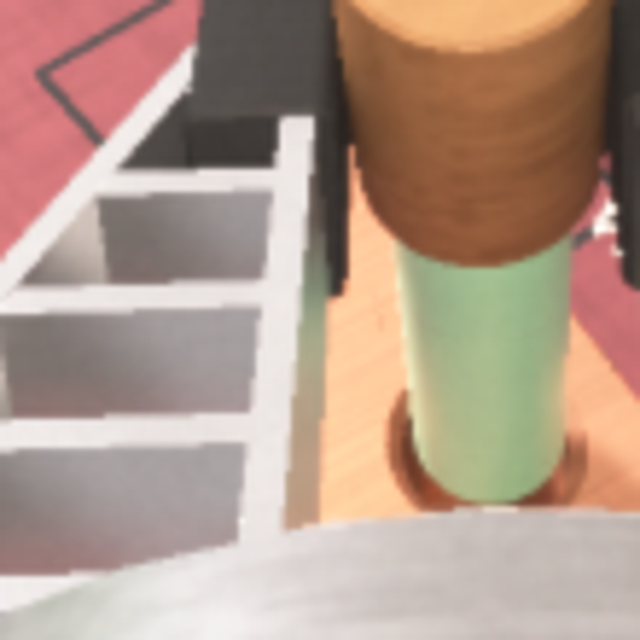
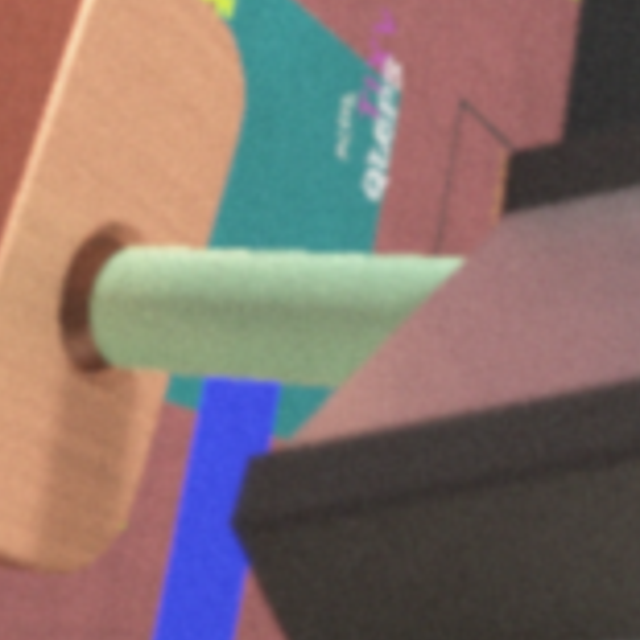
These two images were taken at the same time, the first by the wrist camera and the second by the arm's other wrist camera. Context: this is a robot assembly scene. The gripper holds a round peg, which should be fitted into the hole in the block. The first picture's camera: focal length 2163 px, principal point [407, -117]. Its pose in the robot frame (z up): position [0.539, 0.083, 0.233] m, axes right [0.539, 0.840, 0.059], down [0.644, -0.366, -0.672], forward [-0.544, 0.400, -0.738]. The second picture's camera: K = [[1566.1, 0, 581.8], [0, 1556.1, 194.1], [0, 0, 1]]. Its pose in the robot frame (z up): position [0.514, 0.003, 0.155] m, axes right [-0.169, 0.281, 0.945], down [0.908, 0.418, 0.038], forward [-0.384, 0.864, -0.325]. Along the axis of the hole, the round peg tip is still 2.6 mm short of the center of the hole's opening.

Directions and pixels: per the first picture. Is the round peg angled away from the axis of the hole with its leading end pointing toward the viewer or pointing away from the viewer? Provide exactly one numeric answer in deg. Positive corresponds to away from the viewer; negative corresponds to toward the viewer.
8

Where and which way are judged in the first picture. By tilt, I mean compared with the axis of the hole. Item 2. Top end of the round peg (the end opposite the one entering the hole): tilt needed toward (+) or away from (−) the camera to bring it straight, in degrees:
-8°

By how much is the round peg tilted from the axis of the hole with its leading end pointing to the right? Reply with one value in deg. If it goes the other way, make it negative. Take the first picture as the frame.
5
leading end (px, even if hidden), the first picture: [489, 434]
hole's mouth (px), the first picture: [487, 443]
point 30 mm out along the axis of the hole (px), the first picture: [517, 277]
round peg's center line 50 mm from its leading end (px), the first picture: [480, 190]
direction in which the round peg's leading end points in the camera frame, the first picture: [0.05, 0.58, 0.81]
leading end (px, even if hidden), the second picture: [128, 308]
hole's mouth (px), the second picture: [112, 304]
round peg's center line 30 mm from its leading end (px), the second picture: [333, 320]
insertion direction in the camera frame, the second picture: [-0.94, -0.04, 0.33]
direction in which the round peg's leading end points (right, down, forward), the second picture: [-0.89, -0.01, 0.47]
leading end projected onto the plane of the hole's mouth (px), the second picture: [110, 306]
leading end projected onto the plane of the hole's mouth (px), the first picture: [487, 447]
